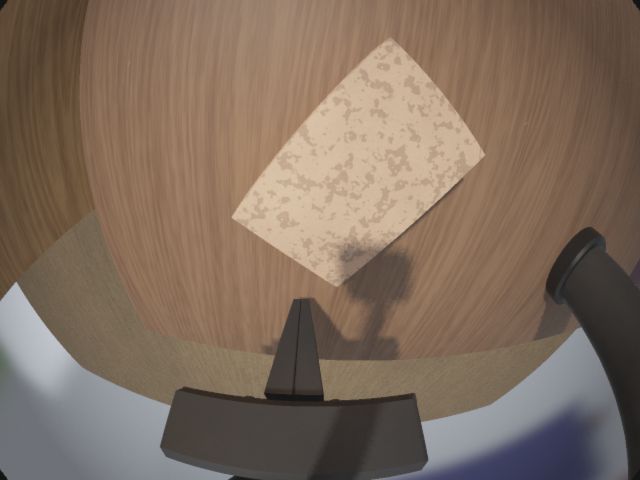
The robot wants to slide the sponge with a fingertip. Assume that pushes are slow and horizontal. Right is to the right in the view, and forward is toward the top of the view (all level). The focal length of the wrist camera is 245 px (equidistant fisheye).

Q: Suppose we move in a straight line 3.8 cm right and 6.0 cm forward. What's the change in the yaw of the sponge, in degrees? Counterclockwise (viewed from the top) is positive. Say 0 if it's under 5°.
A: 20
